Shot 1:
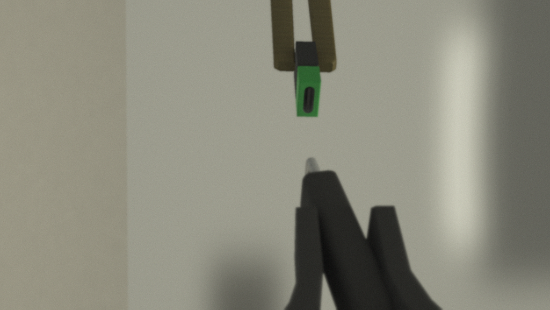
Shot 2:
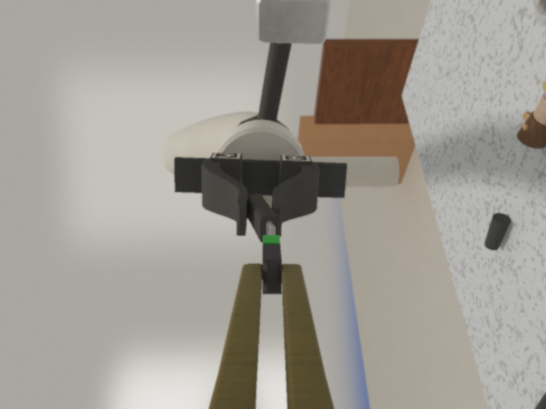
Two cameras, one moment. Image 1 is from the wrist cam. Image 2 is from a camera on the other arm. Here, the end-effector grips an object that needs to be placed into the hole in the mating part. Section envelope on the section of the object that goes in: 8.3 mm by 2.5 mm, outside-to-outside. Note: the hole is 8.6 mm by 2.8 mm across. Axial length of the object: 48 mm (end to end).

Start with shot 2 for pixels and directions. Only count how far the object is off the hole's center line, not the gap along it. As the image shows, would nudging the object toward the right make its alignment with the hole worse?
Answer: Yes
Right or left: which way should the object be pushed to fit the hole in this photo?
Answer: It should be pushed to the left.
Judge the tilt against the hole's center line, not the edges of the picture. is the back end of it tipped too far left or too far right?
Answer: left
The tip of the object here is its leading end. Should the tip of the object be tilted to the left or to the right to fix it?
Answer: The tip should be tilted to the left.
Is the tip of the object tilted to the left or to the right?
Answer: The tip is tilted to the right.
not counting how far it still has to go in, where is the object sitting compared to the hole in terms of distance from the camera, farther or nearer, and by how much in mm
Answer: farther, 3.5 mm
